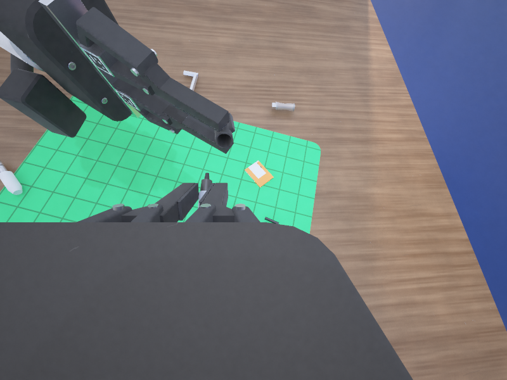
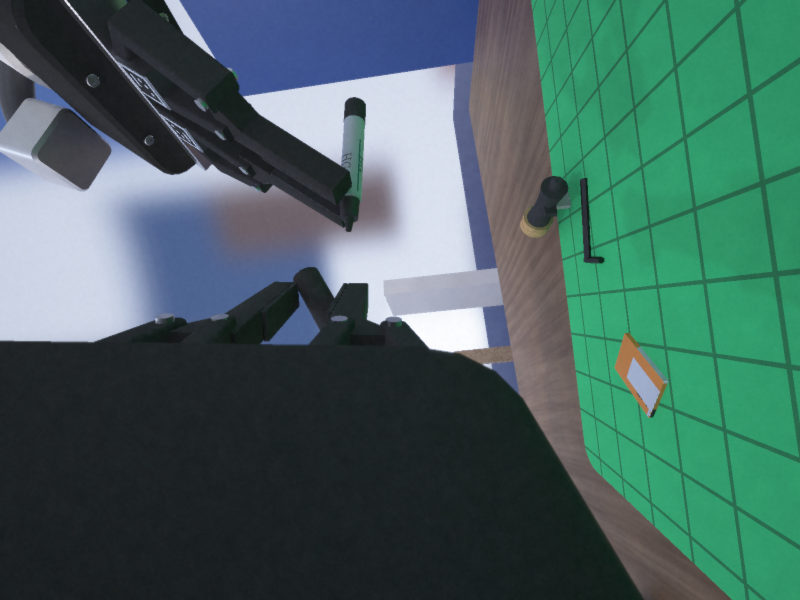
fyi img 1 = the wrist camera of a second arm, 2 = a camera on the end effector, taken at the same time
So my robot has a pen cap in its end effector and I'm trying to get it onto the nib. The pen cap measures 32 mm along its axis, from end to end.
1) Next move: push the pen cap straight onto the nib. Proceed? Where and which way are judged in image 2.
Not yet. Tilt the pen cap's back end 29° left and 17° to the far side, pivoting on its leading end. Move the pen cap 16 mm right and 17 mm to the near side. Then guide it straight on.
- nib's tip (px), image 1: (207, 173)
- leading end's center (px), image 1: (224, 140)
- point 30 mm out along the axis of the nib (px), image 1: (209, 135)
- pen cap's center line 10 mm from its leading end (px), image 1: (223, 133)
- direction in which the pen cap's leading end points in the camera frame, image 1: [0.14, 0.64, -0.75]
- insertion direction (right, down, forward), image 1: [0.00, 0.96, -0.30]
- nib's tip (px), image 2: (348, 230)
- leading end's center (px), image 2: (305, 275)
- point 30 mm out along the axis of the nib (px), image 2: (344, 302)
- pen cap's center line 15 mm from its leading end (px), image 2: (320, 302)
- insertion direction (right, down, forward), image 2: [0.01, -0.96, 0.27]
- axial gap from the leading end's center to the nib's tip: 15 mm
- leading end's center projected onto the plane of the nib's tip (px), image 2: (308, 244)
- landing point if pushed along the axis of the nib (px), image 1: (223, 161)
